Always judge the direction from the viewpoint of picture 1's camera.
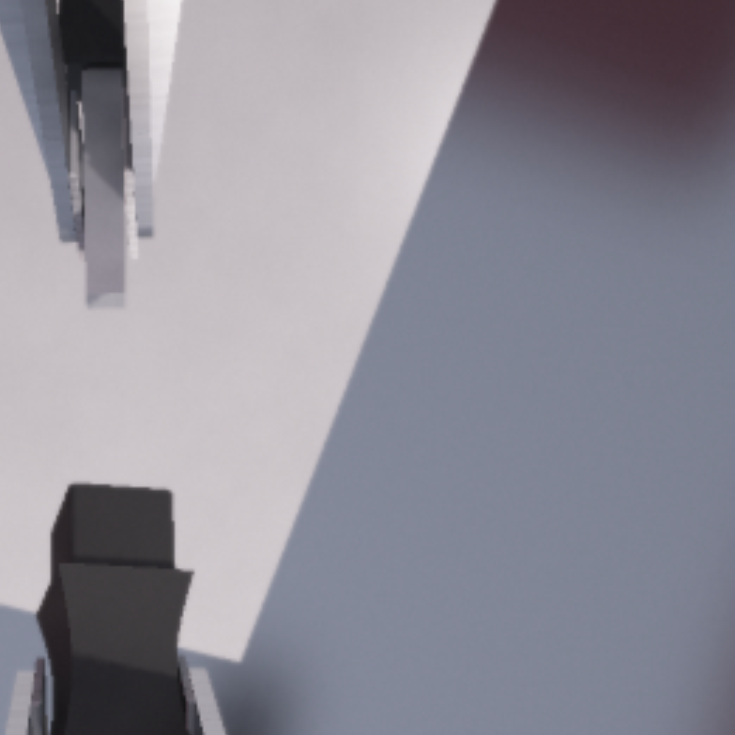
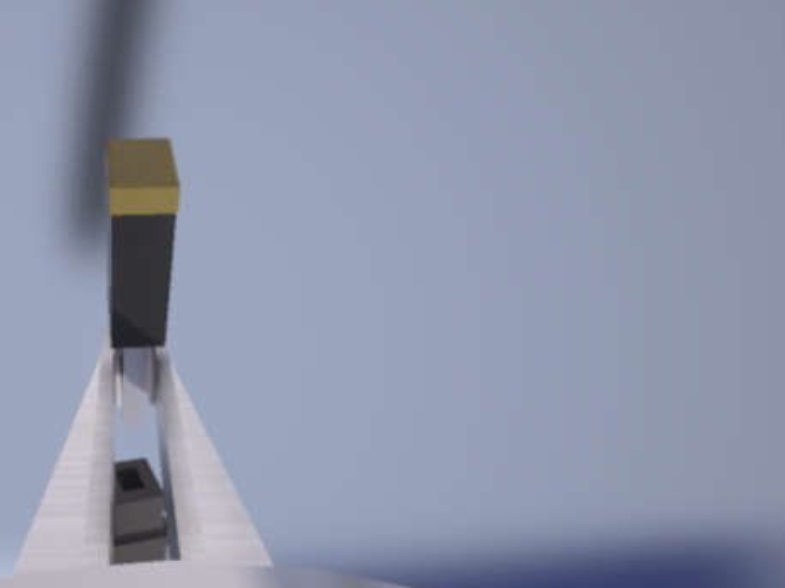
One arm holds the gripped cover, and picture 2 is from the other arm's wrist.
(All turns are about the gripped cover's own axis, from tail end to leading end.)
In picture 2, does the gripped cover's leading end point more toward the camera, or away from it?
toward
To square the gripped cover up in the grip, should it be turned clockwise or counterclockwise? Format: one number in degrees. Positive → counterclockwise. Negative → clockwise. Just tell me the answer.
11.0
